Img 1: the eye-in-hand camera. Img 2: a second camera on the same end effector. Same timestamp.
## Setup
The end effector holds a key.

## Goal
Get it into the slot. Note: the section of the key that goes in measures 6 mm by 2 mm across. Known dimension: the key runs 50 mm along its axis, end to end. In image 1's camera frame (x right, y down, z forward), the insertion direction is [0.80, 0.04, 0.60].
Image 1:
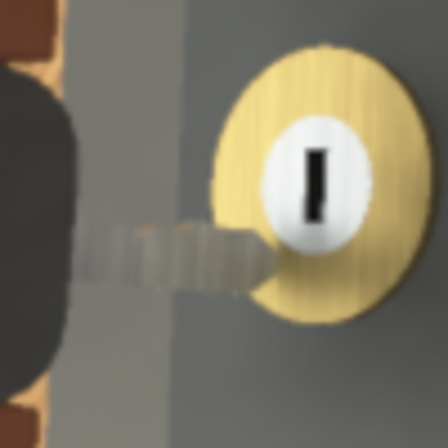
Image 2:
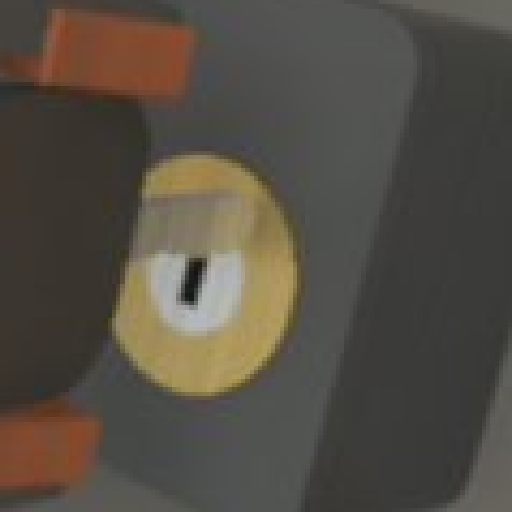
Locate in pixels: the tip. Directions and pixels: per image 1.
[271, 263]
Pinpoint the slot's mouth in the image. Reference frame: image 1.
[315, 185]
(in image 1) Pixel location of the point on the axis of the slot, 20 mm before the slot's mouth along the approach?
[152, 173]
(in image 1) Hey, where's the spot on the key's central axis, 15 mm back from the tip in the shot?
[135, 250]
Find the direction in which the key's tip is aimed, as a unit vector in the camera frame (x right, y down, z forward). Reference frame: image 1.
[0.87, 0.09, 0.48]
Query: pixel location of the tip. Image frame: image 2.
[243, 219]
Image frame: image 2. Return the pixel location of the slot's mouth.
[194, 274]
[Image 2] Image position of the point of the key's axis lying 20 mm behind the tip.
[133, 234]
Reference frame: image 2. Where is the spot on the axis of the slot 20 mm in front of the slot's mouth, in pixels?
[62, 274]
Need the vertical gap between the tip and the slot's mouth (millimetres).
0.3 mm
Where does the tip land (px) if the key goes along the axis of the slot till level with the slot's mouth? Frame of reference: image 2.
[245, 219]
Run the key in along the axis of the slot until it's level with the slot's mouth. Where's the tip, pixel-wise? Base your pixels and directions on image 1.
[273, 263]
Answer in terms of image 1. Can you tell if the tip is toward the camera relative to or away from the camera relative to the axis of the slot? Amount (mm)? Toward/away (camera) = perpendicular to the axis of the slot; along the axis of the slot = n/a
Away, 4.3 mm
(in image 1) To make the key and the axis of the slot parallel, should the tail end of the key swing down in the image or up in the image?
Down
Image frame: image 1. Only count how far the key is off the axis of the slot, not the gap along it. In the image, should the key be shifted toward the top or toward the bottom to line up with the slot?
Toward the top
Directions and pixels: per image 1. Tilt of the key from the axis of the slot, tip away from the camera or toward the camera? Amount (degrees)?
Toward, 8 degrees
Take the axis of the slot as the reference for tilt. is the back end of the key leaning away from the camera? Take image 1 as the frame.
yes
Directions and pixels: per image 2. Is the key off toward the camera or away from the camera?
toward the camera
